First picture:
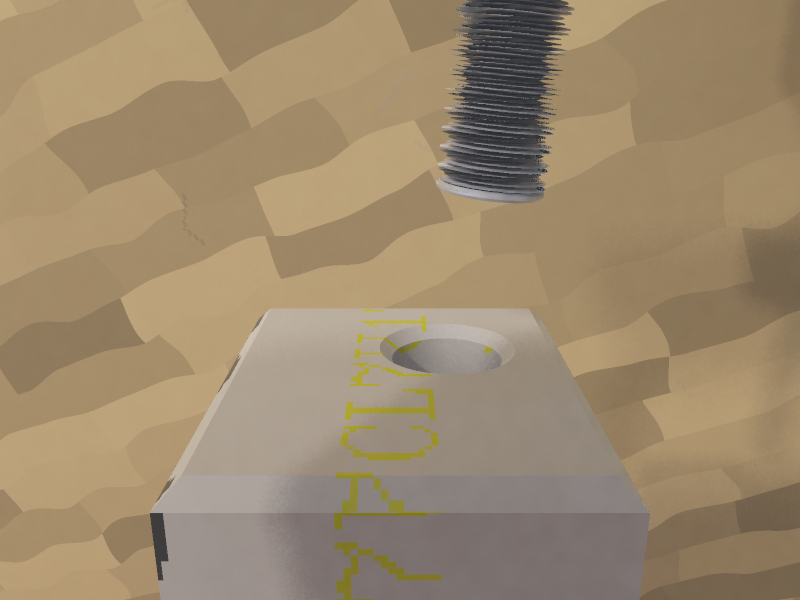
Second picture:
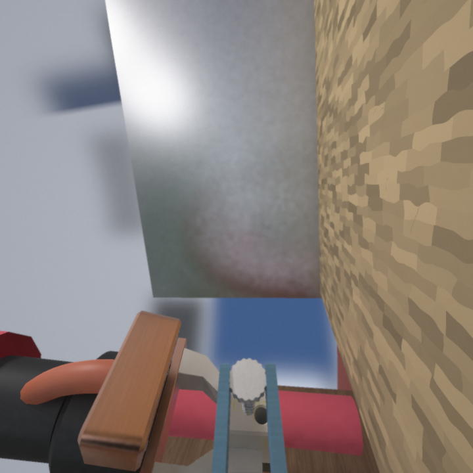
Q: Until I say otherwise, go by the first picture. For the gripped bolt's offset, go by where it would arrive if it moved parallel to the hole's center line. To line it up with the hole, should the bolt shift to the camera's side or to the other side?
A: the other side

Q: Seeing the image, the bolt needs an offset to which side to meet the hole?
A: The left

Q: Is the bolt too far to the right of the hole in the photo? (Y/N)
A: Y

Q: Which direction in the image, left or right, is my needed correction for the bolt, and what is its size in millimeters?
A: Left, 2.2 mm

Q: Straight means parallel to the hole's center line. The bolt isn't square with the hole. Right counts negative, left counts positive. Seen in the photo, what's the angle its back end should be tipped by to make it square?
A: 5°

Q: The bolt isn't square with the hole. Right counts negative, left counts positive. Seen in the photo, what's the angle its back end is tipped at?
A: -5°
